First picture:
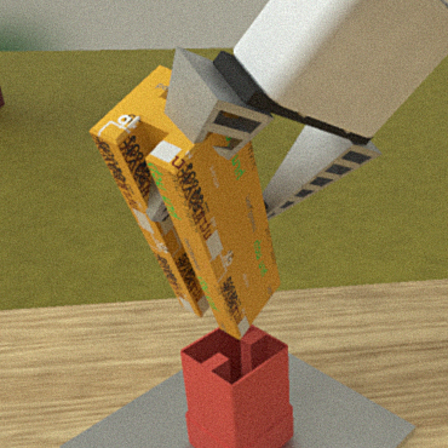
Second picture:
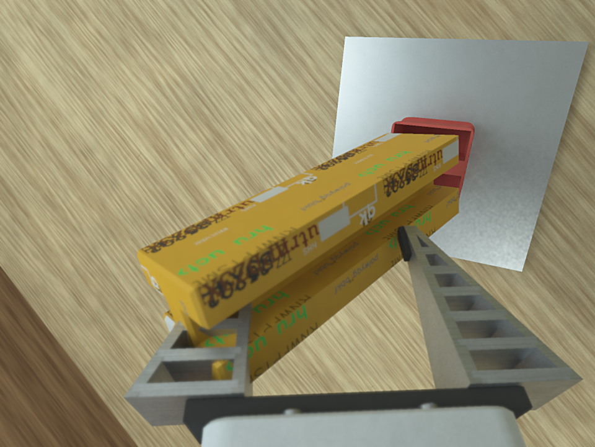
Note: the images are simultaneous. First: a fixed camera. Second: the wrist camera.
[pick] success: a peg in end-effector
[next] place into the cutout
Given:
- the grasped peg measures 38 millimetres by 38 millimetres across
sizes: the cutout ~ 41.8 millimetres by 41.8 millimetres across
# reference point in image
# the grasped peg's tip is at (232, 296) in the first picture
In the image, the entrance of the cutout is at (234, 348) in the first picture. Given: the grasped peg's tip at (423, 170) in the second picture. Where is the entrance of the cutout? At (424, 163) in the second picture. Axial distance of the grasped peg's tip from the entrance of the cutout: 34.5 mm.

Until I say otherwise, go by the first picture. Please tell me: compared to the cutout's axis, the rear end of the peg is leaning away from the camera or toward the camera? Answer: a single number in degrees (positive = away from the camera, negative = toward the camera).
-28
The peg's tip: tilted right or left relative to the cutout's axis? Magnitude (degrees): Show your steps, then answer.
Tip at (232, 296)
50 mm back along its center line: (214, 246)
If it were straight, that would be at (225, 212)
The difference has a component of 13.6 px left
At about 2.1 px/mm, that's 13.6 / 2.1 = 6.5 mm
Its rear end leans asin(6.5 / 50) = 7° that way, so its tip points right
Answer: right, 7°
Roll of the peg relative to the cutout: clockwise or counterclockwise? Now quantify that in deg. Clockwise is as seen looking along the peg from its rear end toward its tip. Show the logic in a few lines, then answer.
Across its tip, its midline runs from (212, 322) to (251, 271)
Matched to the cutout, that would run from (208, 319) to (254, 273)
So it's rolled about 9° counterclockwise
Answer: counterclockwise, 9°
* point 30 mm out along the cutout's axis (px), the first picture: (231, 304)
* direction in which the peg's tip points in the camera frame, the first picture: [0.03, 0.54, 0.84]
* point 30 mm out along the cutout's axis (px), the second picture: (420, 170)
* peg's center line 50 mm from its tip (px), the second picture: (360, 209)
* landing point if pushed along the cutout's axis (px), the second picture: (428, 163)
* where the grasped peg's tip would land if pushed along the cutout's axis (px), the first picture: (236, 346)
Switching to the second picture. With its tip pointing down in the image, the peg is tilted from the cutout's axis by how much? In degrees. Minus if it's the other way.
-14
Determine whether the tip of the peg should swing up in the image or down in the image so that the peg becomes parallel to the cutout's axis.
down
